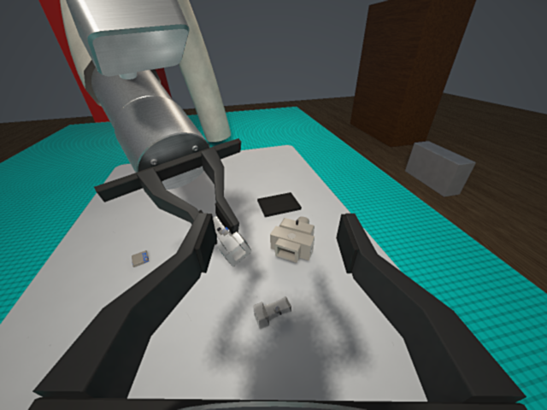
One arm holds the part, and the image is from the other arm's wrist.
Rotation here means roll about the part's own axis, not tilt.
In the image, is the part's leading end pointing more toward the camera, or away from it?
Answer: toward
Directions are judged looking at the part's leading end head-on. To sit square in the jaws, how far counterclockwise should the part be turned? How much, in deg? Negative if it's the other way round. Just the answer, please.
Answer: -14.4
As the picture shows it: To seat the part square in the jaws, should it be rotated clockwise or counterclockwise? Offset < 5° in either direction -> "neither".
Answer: clockwise
